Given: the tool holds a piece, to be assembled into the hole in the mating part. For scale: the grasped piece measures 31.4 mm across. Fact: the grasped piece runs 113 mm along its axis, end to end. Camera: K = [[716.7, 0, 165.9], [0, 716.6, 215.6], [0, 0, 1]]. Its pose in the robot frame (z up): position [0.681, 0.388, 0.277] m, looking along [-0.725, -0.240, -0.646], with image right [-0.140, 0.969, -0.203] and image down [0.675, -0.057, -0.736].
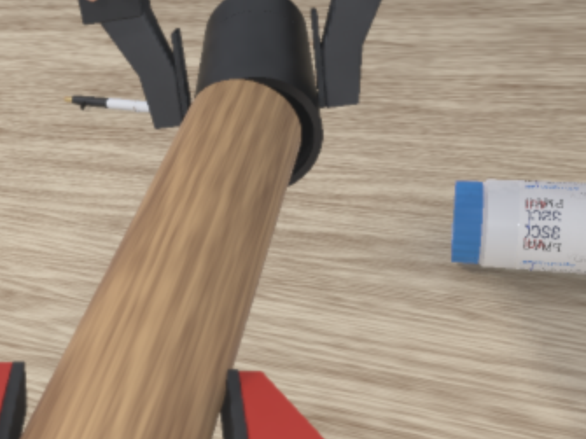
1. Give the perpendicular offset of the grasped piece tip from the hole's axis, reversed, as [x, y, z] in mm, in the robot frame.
[0.8, 2.0, -7.5]
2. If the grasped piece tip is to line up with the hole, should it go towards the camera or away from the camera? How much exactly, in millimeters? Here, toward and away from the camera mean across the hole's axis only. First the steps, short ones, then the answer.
Tip at [244, 126], hole at [255, 138]
Gap along the axis ≈ 5.9 mm
Pushed straight in, it lands at [245, 116]
Its miss has a component of 22.7 px towards the camera
Scale that way ≈ 3.16 px/mm
Offset = 22.7 / 3.16 = 7.2 mm
Answer: away, 7.2 mm
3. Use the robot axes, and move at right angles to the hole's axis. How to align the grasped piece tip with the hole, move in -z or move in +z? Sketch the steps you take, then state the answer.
Move right ≈ 2.9 mm, along [-0.05, 0.99, -0.14]
Move away from the camera ≈ 7.2 mm, along [0.13, -0.13, -0.98]
z: 2.9 × -0.14 + 7.2 × -0.98 = -7.5 mm
Answer: -z
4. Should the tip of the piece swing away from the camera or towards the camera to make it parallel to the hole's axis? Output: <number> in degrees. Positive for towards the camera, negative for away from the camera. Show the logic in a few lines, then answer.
Tip at [244, 126]
50 mm back along its center line: [194, 252]
If it were straight, that would be at [241, 234]
The difference has a component of 22.3 px away from the camera
At about 3.62 px/mm, that's 22.3 / 3.62 = 6.2 mm
Its tail end leans asin(6.2 / 50) = 7° that way, so its tip points towards the camera
Answer: -7
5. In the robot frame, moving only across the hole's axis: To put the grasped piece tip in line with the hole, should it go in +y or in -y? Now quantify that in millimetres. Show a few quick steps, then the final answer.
Move right ≈ 2.9 mm, along [-0.05, 0.99, -0.14]
Move away from the camera ≈ 7.2 mm, along [0.13, -0.13, -0.98]
y: 2.9 × 0.99 + 7.2 × -0.13 = 1.9 mm
Answer: +y, 1.9 mm
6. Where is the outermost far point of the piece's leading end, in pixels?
[245, 165]
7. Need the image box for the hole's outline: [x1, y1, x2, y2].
[197, 85, 314, 187]
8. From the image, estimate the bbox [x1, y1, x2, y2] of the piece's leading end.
[196, 82, 294, 165]
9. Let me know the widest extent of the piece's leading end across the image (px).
100 px
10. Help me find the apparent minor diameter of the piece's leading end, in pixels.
81 px
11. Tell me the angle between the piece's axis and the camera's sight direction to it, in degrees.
37°
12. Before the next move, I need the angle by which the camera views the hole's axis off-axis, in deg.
29°
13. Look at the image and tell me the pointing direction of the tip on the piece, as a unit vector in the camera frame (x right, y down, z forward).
[0.30, -0.65, 0.69]
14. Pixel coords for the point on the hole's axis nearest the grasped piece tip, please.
[255, 149]
